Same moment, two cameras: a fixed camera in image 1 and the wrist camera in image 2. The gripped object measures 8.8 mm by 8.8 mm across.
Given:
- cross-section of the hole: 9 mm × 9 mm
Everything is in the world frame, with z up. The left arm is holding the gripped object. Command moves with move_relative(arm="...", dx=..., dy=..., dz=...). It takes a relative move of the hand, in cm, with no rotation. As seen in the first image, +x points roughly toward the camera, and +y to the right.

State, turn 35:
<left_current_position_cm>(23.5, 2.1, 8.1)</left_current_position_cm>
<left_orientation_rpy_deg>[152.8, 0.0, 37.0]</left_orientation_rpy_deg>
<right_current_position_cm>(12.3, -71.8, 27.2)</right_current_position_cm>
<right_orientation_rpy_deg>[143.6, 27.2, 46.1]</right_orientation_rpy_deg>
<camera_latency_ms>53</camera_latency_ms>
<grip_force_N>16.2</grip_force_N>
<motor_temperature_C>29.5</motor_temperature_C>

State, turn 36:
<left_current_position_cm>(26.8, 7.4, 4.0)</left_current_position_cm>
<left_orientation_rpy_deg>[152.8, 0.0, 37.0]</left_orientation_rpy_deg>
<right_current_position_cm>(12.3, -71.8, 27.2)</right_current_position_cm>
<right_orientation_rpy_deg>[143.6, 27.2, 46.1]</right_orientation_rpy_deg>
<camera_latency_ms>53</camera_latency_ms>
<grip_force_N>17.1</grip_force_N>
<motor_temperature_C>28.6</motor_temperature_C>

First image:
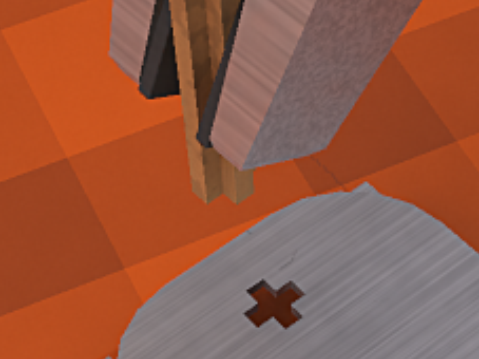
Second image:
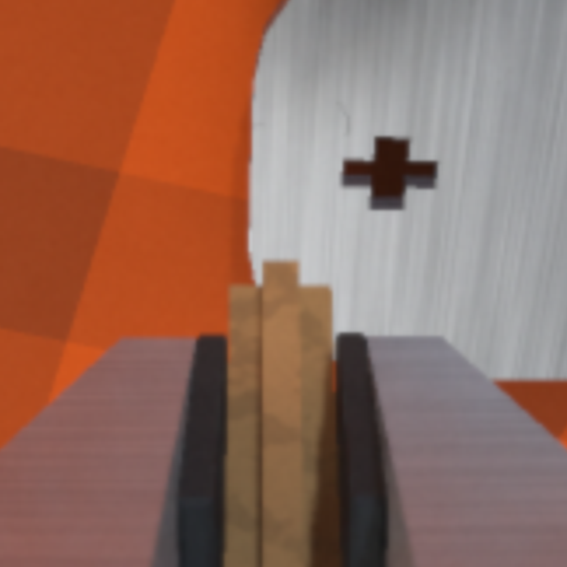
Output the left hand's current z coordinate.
4.0
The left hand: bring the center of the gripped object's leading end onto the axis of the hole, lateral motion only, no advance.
move_relative(arm="left", dx=0.9, dy=0.6, dz=0.0)
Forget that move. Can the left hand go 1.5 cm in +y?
move_relative(arm="left", dx=0.0, dy=1.5, dz=0.0)
